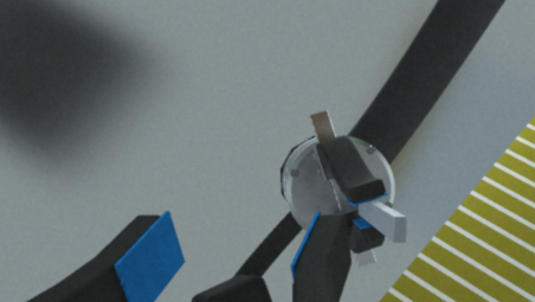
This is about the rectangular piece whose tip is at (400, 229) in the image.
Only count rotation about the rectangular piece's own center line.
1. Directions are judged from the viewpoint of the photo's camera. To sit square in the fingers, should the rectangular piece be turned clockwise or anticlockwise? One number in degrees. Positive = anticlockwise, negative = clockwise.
19
